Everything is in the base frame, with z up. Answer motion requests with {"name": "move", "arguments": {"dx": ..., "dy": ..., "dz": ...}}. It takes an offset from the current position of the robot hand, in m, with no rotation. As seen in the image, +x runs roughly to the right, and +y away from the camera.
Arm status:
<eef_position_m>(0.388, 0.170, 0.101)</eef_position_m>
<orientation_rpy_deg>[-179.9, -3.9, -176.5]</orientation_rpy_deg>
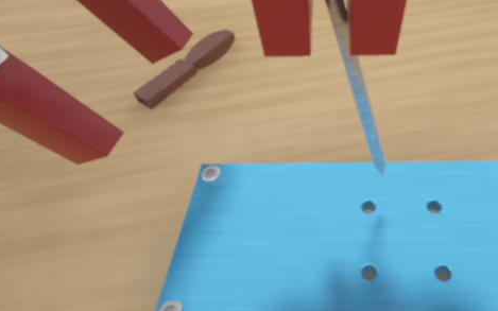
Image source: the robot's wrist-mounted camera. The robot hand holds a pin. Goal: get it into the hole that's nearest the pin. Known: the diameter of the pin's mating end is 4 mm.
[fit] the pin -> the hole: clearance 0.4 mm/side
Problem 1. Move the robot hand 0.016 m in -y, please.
{"name": "move", "arguments": {"dx": 0.000, "dy": -0.016, "dz": 0.000}}
